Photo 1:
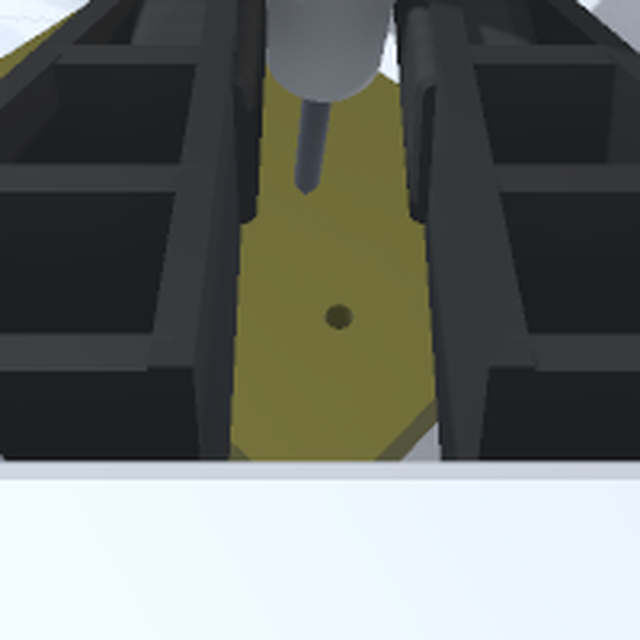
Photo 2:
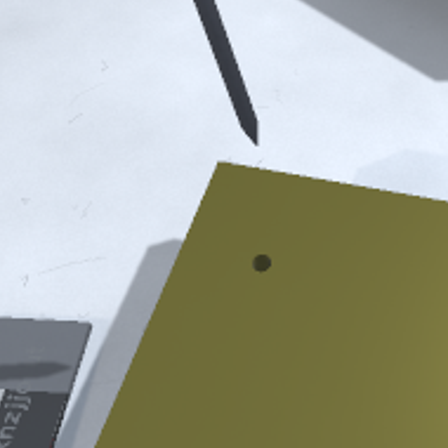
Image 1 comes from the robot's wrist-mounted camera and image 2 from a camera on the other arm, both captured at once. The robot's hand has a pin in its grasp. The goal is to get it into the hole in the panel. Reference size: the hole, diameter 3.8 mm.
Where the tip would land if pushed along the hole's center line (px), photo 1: (307, 340)
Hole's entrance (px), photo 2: (261, 263)
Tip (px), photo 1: (305, 193)

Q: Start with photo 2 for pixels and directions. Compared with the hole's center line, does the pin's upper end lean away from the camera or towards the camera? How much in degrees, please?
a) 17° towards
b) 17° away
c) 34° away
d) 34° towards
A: b

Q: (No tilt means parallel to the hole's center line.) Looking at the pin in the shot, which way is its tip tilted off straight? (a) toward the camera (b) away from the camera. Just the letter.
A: a

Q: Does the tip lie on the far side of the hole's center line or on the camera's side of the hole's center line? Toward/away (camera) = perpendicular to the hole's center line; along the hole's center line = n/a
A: Far side

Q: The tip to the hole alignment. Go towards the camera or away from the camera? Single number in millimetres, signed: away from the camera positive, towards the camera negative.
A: -4.7
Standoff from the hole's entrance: 29.8 mm
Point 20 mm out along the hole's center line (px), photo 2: (250, 205)

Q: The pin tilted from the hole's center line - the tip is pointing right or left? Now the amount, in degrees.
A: Right, 9°

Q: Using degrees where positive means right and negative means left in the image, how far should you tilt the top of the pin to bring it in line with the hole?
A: 9°
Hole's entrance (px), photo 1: (339, 316)
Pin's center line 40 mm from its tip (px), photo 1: (325, 30)
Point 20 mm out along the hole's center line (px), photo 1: (340, 221)

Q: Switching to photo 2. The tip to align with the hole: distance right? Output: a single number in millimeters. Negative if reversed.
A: -2.9

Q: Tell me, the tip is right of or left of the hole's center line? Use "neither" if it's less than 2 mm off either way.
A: Right
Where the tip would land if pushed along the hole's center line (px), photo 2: (272, 239)
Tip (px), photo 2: (257, 145)
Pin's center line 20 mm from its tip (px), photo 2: (219, 41)

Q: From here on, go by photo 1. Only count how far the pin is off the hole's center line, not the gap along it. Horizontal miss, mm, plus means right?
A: -4.2 mm

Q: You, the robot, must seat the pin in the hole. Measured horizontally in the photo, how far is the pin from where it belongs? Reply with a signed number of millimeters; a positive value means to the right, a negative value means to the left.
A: -4.2 mm
